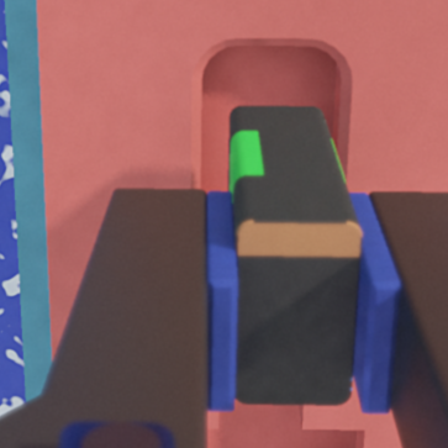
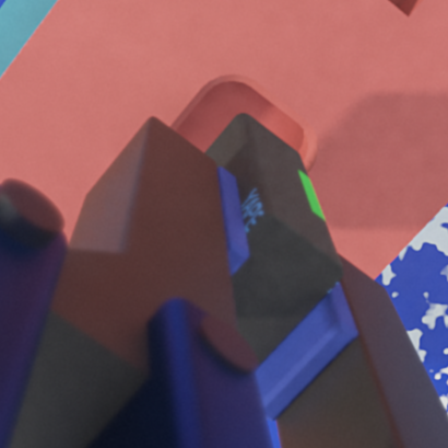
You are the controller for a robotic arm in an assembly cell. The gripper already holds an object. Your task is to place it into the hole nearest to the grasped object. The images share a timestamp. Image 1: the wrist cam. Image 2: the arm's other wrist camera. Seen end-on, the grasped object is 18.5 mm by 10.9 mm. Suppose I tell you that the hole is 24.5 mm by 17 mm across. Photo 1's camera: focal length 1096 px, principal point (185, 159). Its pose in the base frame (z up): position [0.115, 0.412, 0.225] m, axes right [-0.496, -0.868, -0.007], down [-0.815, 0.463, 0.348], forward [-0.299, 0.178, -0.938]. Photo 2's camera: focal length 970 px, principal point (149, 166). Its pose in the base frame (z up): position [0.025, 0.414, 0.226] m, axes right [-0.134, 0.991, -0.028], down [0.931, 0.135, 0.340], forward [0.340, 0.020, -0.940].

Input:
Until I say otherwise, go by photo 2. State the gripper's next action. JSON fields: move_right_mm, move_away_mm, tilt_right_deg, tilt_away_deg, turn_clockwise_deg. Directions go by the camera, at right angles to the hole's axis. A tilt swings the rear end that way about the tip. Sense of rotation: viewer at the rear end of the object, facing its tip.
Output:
{"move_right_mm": -1.1, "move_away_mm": 1.2, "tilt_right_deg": 0, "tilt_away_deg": -1, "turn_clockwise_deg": 0}
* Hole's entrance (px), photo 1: (270, 145)
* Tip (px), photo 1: (274, 180)
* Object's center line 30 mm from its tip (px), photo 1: (293, 300)
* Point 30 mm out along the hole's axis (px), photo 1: (290, 248)
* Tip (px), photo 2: (228, 185)
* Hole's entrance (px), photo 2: (218, 173)
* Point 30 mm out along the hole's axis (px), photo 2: (229, 267)
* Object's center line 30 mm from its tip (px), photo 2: (245, 291)
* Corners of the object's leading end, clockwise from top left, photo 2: (241, 107), (305, 157), (216, 257), (153, 212)
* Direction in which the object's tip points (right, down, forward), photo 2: [0.02, -0.35, 0.94]
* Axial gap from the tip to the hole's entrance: 7.7 mm
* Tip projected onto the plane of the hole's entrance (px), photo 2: (225, 165)
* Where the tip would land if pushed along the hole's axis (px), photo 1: (269, 157)
